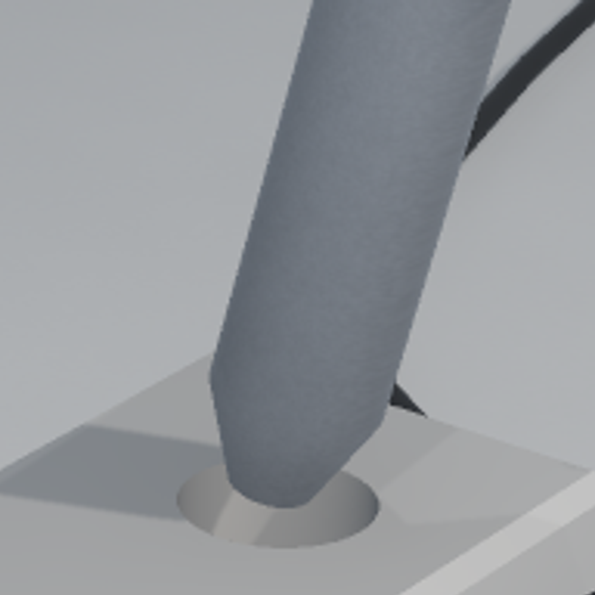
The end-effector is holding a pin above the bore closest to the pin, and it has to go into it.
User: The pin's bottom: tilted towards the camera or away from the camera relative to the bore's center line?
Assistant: away
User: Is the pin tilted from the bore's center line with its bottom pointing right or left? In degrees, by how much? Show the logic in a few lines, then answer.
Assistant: Bottom at (270, 483)
30 mm back along its center line: (400, 39)
If it were straight, that would be at (294, 7)
The difference has a component of 107.3 px right
At about 17.97 px/mm, that's 107.3 / 17.97 = 6.0 mm
Its tail end leans asin(6.0 / 30) = 12° that way, so its bottom points left
Answer: 12° left
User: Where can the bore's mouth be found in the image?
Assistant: (277, 502)
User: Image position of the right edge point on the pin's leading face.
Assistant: (314, 492)
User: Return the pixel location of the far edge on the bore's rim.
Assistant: (279, 458)
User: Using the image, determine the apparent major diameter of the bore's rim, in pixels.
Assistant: 202
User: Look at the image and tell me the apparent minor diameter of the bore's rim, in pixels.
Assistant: 90
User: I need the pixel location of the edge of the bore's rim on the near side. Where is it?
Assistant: (275, 547)
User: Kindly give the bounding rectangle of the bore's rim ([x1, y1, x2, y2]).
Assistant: [176, 457, 379, 548]
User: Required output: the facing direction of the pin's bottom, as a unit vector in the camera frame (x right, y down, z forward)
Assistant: [-0.16, 0.80, 0.58]
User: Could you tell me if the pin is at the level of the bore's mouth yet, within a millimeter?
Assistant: yes
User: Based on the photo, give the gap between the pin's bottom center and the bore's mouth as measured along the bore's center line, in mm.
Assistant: 0.7
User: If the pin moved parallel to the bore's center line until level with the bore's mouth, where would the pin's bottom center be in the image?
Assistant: (270, 494)
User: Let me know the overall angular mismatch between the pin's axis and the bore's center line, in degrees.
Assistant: 13
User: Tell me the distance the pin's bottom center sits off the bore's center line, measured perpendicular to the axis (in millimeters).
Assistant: 1.1
